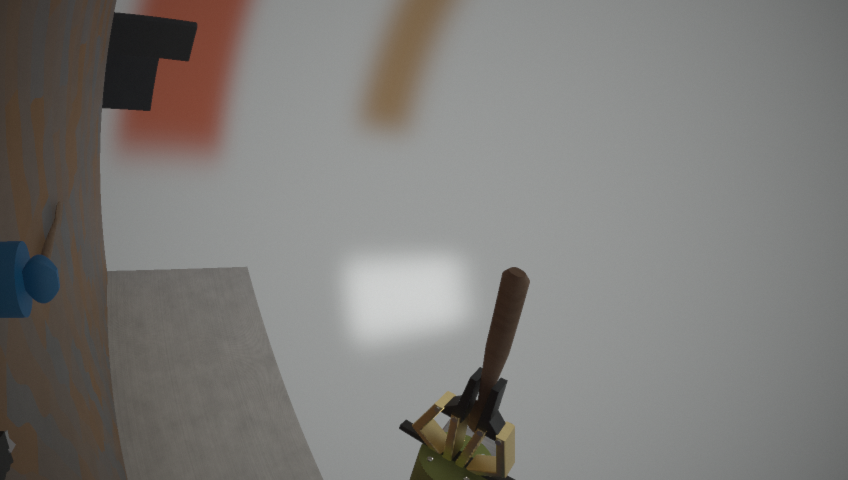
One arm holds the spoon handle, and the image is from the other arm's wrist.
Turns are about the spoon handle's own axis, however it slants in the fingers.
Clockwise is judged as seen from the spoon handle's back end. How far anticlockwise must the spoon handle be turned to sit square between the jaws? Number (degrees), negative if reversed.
-14

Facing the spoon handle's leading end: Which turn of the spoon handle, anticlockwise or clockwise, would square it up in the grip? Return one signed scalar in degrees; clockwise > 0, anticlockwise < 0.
-14
